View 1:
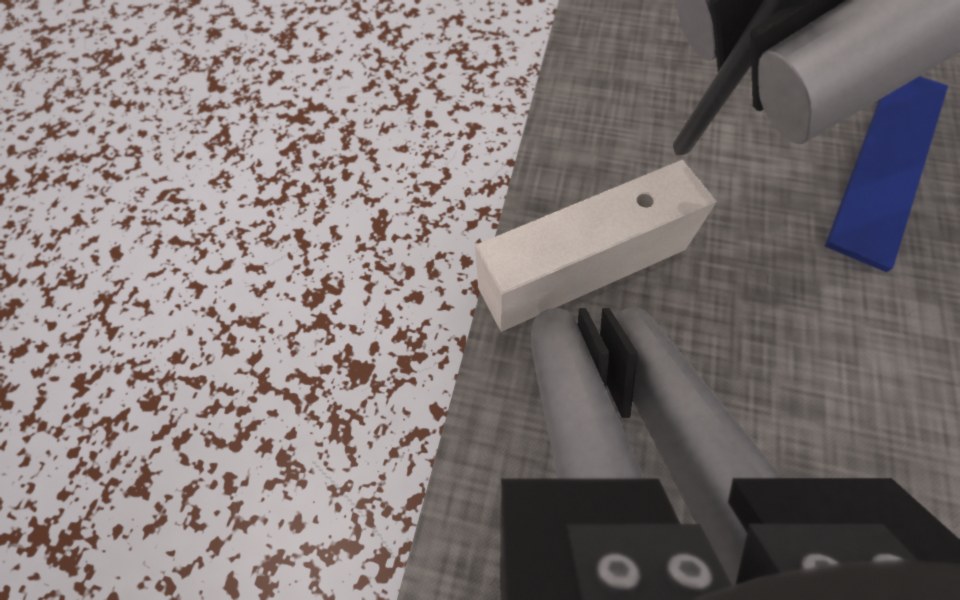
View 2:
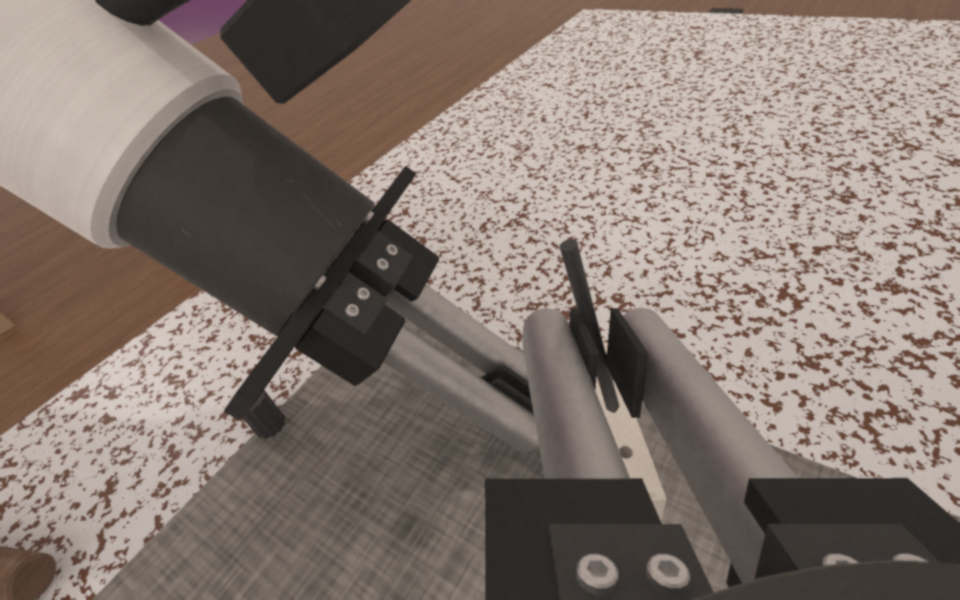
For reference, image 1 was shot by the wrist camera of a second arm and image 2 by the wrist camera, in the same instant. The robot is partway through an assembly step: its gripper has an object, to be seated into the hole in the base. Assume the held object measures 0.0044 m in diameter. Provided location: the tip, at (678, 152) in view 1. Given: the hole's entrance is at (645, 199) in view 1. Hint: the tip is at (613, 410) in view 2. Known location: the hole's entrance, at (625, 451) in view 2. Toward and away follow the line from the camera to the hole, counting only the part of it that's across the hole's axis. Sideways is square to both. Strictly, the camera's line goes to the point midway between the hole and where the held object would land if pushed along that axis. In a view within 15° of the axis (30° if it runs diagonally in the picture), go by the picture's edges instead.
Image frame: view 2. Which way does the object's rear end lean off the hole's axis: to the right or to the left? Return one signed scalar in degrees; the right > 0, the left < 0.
-10
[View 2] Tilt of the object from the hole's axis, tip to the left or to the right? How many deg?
10° right
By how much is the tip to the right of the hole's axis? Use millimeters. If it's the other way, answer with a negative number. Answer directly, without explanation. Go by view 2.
-4.8
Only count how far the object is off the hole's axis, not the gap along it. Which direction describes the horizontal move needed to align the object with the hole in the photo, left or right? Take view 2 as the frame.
Right
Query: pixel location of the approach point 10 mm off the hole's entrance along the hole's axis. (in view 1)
(655, 177)
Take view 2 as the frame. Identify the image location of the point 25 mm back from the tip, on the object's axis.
(600, 361)
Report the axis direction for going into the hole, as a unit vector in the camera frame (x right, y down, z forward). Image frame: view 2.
[0.15, 0.71, 0.69]
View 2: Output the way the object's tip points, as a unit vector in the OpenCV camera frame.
[0.32, 0.71, 0.63]
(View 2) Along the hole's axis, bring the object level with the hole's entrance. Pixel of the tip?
(611, 450)
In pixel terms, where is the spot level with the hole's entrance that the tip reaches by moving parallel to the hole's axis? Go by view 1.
(649, 213)
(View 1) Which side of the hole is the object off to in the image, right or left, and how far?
Right, 2.7 mm
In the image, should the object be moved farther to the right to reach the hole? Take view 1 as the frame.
No
